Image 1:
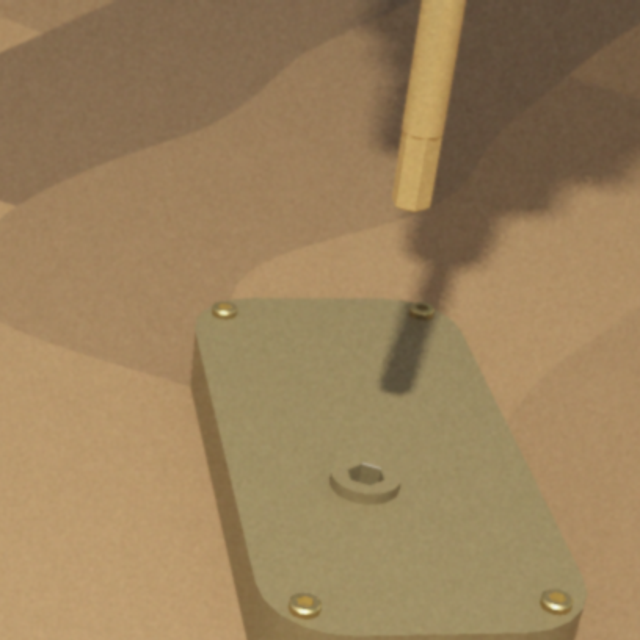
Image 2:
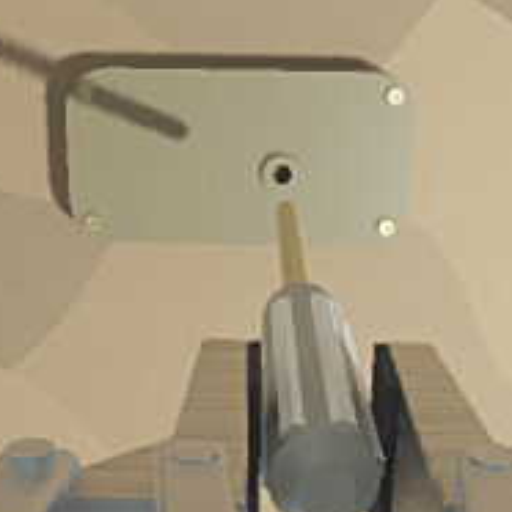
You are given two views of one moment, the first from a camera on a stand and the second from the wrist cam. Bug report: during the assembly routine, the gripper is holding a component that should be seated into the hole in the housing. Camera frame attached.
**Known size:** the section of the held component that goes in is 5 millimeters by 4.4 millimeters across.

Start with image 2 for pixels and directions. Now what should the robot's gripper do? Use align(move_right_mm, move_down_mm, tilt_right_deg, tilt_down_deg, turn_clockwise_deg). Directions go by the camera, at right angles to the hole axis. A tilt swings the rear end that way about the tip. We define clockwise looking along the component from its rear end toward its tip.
align(0.0, 0.0, 0, 0, 0)
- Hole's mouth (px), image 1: (366, 473)
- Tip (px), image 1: (410, 204)
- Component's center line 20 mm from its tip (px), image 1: (435, 50)
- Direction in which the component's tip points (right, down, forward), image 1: [-0.06, 0.80, 0.60]
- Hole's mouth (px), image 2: (282, 174)
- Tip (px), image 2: (286, 210)
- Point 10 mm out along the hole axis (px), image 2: (283, 182)
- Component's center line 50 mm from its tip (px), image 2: (294, 270)
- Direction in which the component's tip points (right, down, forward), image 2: [0.00, -0.42, 0.91]
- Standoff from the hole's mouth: 41.3 mm
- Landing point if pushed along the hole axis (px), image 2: (282, 174)
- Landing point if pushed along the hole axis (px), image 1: (366, 473)
